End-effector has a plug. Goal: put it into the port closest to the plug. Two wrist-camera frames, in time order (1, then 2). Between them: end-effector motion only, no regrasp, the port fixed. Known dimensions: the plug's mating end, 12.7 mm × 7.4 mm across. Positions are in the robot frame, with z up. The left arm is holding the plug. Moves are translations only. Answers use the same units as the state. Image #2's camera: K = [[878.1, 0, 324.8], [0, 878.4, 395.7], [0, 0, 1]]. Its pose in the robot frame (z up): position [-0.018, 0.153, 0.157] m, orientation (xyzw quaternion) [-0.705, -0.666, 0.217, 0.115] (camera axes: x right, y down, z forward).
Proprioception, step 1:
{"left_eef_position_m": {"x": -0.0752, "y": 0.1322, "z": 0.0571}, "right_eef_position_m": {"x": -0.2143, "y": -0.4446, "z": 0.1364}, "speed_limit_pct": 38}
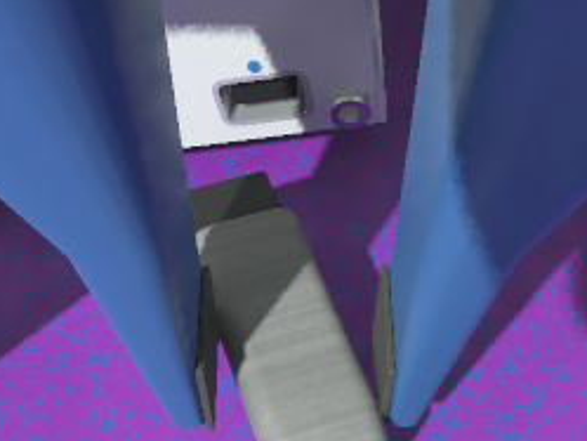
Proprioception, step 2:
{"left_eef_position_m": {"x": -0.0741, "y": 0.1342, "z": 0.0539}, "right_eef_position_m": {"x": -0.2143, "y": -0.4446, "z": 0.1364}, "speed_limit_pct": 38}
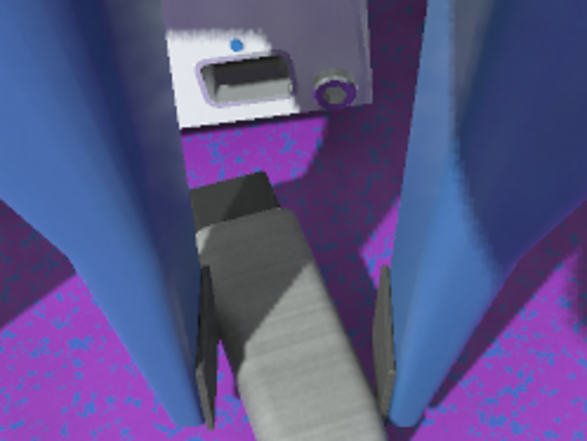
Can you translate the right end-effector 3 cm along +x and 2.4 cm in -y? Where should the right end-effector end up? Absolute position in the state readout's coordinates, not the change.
{"x": -0.1843, "y": -0.4686, "z": 0.1364}

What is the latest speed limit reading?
38%
